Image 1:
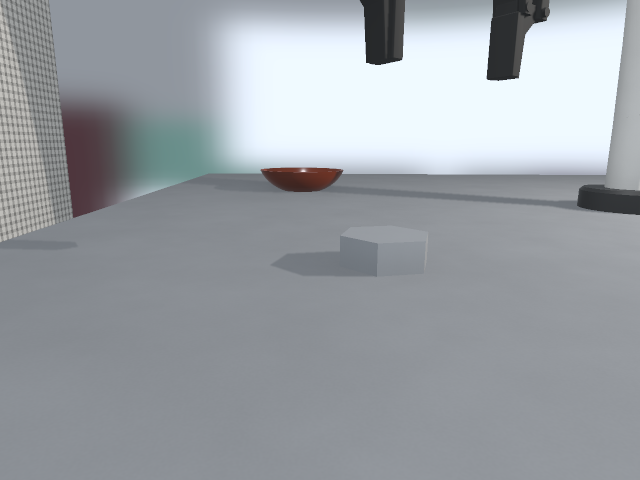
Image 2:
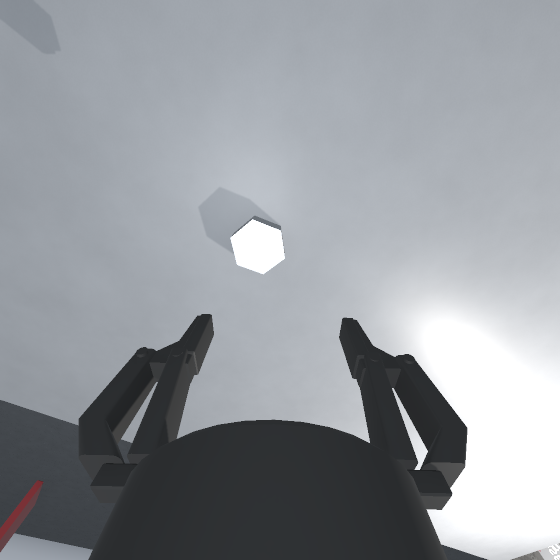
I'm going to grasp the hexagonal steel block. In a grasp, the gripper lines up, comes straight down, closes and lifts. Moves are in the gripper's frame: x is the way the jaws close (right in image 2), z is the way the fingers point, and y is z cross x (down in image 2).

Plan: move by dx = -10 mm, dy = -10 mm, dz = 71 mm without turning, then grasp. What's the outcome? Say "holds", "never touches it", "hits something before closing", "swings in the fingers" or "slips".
never touches it

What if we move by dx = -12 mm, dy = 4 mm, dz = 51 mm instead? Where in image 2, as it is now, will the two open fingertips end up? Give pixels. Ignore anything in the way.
(215, 287) and (309, 290)

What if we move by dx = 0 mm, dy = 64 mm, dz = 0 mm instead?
(222, 400) and (327, 402)
